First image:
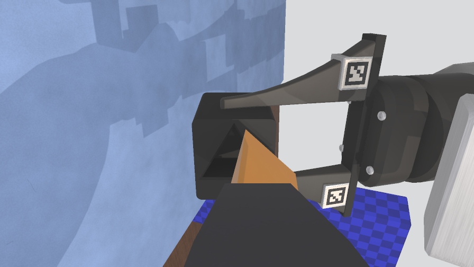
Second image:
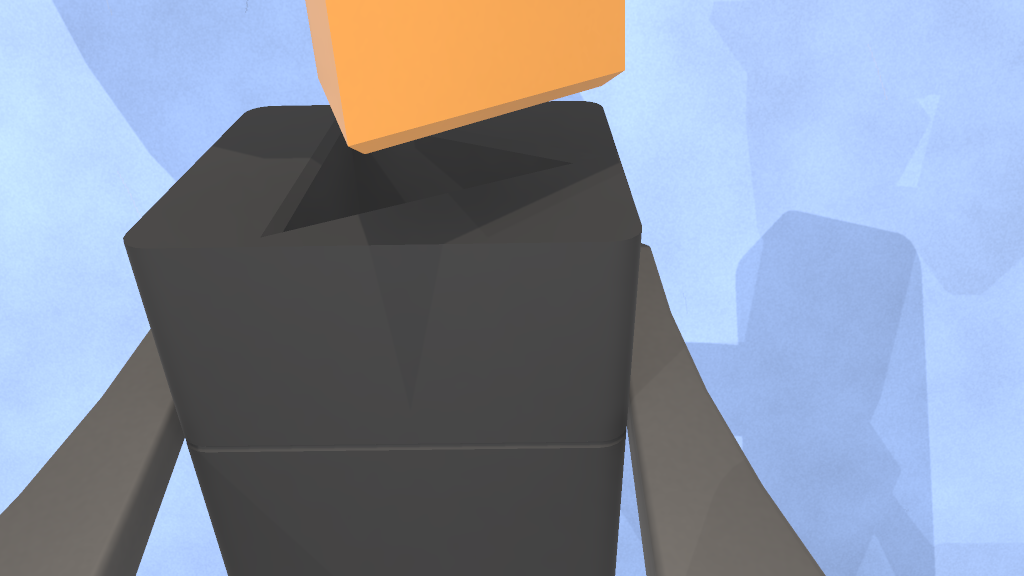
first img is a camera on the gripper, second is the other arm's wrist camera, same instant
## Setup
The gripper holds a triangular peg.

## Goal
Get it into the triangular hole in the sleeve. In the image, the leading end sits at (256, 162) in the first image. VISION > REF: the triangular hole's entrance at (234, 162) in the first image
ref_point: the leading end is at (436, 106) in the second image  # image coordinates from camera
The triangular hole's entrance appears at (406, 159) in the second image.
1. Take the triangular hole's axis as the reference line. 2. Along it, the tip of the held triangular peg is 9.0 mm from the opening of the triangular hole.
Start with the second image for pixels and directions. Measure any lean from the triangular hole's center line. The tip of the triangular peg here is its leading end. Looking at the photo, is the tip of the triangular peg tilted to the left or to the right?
To the right.
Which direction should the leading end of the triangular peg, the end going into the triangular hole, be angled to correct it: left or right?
left
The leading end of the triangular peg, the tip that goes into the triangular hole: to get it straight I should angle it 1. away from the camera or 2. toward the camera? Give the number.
1
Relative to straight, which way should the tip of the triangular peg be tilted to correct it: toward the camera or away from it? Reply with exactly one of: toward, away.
away
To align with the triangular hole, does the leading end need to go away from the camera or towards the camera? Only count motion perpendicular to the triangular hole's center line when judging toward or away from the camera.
away
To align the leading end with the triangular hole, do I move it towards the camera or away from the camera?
away
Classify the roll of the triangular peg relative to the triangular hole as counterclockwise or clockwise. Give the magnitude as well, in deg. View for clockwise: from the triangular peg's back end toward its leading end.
counterclockwise, 17°
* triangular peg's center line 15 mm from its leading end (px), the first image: (255, 182)
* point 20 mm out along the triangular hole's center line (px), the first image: (234, 184)
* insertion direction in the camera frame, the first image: [0.00, -0.40, 0.92]
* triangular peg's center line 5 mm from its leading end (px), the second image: (430, 48)
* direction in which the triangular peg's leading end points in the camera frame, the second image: [0.06, 0.90, 0.42]
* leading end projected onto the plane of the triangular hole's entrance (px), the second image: (442, 198)
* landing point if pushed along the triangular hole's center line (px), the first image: (255, 153)
